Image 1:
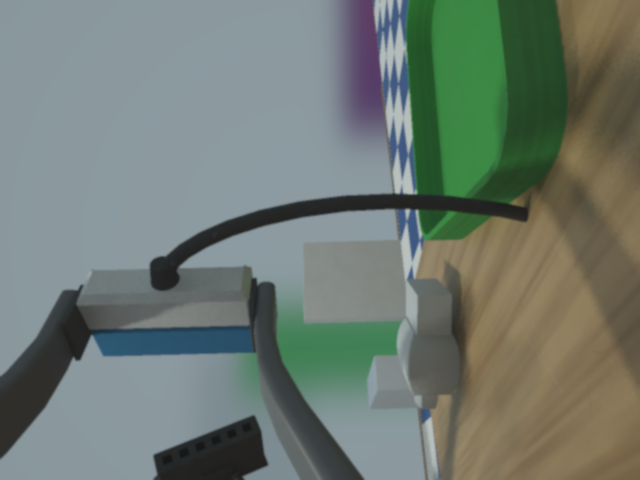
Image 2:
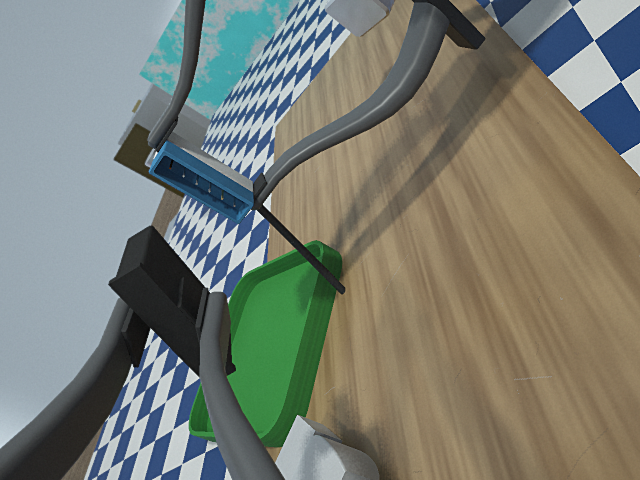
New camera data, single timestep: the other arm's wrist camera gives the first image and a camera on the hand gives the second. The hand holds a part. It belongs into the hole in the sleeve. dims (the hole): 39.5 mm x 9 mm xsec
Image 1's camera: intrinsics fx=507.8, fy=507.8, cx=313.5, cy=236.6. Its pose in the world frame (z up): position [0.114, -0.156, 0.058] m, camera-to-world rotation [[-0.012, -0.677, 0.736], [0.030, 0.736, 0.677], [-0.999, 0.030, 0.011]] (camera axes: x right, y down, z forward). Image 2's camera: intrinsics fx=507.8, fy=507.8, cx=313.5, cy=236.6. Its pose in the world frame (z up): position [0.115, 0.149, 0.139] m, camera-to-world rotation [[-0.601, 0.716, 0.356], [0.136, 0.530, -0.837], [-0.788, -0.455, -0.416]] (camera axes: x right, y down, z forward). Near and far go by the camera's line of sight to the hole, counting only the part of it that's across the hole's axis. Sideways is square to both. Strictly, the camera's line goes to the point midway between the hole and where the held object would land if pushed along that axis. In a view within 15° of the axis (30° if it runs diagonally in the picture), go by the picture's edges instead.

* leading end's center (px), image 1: (208, 443)
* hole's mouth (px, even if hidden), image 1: (183, 337)
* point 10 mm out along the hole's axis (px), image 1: (189, 358)
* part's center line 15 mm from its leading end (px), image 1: (213, 464)
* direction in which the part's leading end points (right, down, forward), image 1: [-0.01, -0.79, -0.61]
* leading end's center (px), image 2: (181, 280)
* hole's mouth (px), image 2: (202, 189)
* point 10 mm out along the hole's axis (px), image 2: (201, 200)
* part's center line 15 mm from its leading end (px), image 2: (178, 309)
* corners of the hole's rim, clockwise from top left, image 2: (164, 154), (250, 205), (238, 221), (152, 172)
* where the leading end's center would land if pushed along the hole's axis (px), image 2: (197, 185)
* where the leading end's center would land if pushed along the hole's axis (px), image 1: (173, 338)
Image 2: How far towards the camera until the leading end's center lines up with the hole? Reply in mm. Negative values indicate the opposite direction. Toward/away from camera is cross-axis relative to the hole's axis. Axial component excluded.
-1
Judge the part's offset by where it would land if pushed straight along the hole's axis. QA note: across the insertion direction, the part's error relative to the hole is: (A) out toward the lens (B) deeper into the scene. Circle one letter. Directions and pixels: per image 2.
A
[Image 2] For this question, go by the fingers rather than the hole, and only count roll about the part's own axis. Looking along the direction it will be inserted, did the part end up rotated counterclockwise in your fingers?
Yes
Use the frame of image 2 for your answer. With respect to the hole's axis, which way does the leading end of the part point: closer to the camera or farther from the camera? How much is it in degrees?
5° farther
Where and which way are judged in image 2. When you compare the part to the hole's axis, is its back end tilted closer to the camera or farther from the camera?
closer
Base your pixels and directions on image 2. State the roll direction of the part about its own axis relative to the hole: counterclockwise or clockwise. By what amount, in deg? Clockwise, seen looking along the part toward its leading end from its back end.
23° clockwise
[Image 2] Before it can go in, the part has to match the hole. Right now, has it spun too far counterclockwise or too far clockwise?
clockwise
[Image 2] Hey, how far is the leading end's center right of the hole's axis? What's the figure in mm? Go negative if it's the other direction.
-2
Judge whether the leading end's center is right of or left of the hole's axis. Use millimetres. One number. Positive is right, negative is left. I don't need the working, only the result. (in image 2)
-2
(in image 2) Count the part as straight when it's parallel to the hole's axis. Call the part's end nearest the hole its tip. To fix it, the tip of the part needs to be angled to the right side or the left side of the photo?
It needs to be angled to the right side.
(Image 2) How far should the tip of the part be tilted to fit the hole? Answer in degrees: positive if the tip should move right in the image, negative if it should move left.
+2°
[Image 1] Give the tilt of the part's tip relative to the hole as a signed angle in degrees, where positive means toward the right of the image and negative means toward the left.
+2°
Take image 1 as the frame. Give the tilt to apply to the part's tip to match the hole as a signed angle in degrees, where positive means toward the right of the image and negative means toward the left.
-2°
